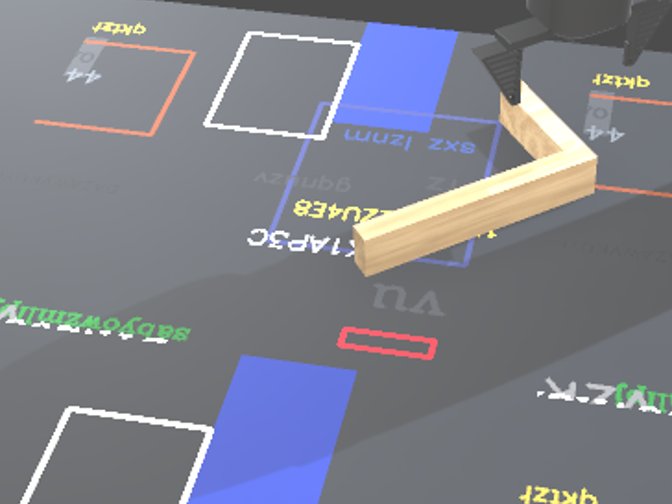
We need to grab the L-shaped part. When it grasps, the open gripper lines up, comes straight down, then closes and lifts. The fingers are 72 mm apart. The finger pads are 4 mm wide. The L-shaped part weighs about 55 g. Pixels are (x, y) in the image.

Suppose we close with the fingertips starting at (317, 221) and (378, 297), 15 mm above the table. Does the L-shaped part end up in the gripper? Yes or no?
No
